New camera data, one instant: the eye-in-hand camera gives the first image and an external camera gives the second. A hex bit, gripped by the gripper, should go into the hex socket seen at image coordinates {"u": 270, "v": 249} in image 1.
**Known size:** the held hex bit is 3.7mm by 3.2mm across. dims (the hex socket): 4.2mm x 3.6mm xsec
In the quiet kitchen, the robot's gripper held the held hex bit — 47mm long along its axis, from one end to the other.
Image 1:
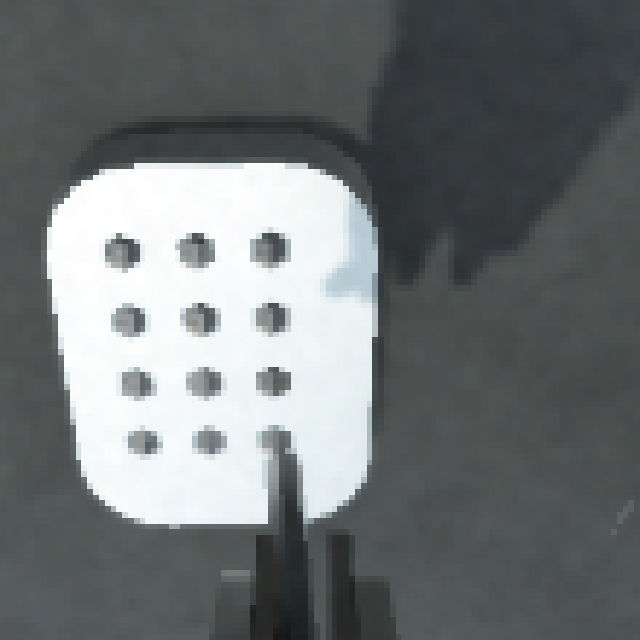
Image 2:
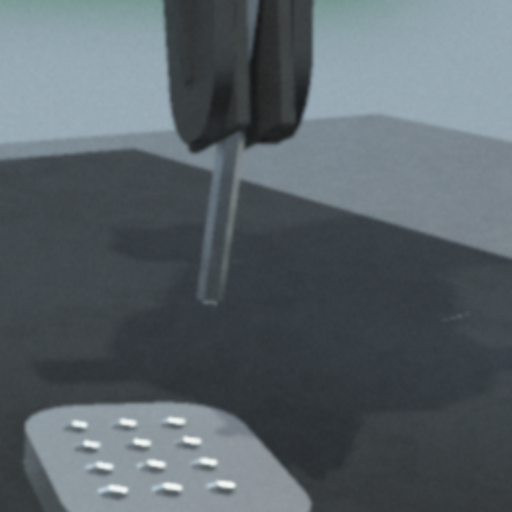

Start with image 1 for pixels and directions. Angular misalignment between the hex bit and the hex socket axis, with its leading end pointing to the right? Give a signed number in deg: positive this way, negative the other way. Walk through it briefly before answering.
Leading end at [282, 460]
20 mm back along its center line: [294, 608]
If it were straight, that would be at [281, 609]
The difference has a component of 13.1 px to the right
At about 11.15 px/mm, that's 13.1 / 11.15 = 1.2 mm
Its rear end leans asin(1.2 / 20) = 3° that way, so its leading end points to the left
Answer: -3
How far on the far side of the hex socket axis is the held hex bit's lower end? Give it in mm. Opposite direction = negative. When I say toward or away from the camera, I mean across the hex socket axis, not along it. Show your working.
Image 1: leading end at [282, 460], hex socket at [270, 249]
Image 2: leading end at [209, 300], hex socket at [173, 424]
Let g be the gap along the axis, d the offset away from image 1's camera, and s the offset to the right in image 1
s ≈ 1.5 mm
In image 1 it looks 19.5 mm out along the axis: 0.54 g + 0.84 d - 0.01 s = 19.5
In image 2 it looks 18.0 mm out along the axis: 0.94 g - 0.34 d + 0.09 s = 18.0
Solving: g = 22.2 mm, d = 8.9 mm
Answer: 8.9
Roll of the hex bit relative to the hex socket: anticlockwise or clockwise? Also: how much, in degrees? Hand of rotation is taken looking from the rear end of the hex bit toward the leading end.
Can't tell exactly from this view: probably between 9° clockwise and 33° anticlockwise. A closer look or another angle would help.
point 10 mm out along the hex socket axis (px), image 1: [269, 308]
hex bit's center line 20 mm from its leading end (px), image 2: [228, 162]
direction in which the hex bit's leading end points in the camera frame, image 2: [-0.08, 0.94, 0.32]
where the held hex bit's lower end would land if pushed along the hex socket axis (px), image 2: [198, 445]
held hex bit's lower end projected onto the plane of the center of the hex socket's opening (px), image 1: [284, 323]
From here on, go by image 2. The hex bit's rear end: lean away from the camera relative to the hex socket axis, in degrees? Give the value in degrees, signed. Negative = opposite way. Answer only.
1
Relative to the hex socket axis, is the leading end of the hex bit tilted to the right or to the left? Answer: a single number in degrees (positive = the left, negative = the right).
3
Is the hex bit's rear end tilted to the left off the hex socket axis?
no
